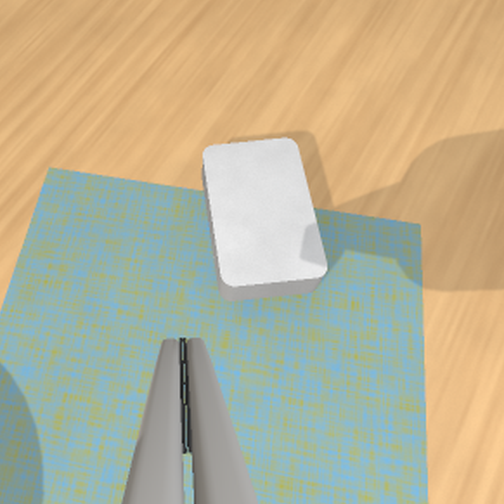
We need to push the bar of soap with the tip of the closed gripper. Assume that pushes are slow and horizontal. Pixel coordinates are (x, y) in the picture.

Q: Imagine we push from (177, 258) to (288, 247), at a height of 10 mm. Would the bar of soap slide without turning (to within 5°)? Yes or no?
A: No

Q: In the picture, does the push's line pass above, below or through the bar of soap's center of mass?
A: Below it

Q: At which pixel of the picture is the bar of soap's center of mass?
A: (259, 216)
